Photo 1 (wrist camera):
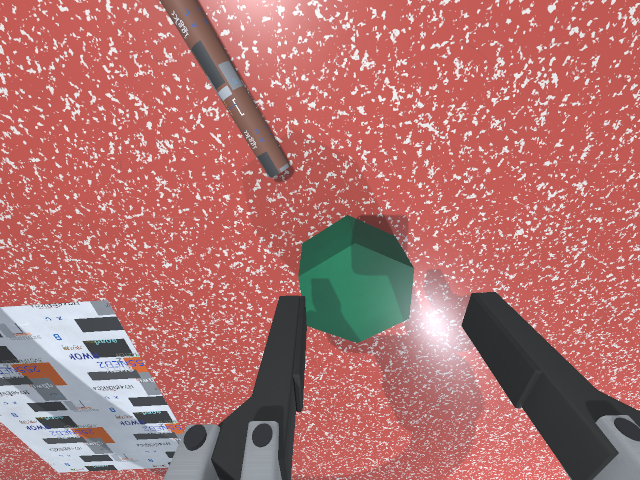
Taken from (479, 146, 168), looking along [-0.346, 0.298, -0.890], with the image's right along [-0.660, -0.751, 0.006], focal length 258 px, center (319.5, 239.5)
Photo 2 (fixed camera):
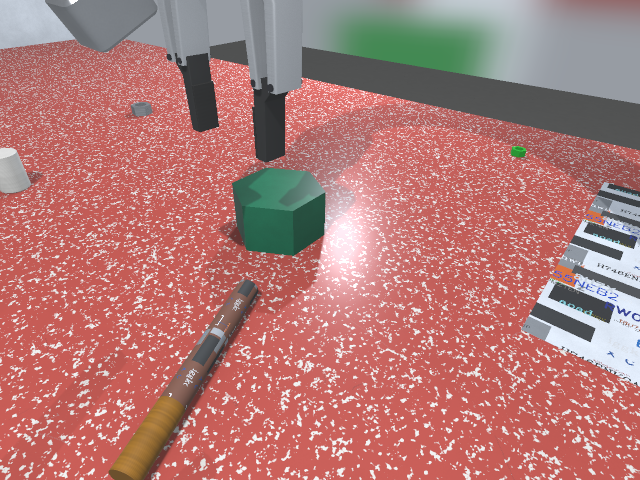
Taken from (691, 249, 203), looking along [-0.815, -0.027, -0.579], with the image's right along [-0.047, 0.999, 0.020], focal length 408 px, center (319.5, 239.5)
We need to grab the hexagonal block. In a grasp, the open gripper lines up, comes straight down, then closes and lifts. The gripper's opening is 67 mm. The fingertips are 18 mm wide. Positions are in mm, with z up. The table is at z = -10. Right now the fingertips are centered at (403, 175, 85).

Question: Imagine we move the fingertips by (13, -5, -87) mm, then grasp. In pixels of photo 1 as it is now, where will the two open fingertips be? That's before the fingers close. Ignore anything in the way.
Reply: (303, 209) and (399, 208)

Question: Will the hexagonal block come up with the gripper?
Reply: No.
